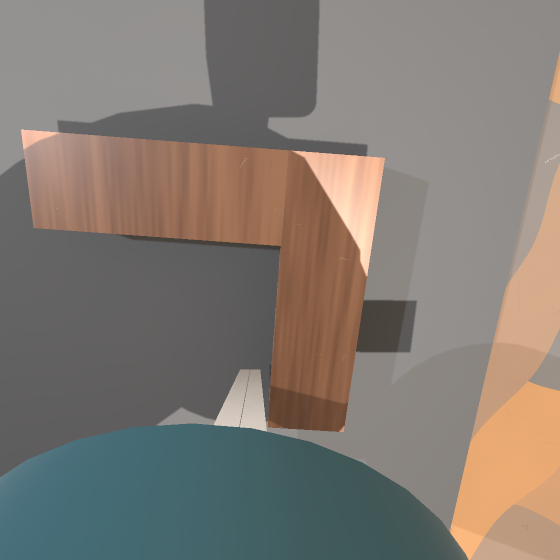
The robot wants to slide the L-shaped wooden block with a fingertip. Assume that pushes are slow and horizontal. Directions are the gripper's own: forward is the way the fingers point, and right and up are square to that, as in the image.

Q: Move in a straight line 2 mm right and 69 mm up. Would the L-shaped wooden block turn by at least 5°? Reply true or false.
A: false

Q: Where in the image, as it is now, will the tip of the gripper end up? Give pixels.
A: (254, 173)

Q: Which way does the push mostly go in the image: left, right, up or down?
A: up

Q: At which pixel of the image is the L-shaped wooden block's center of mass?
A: (253, 251)
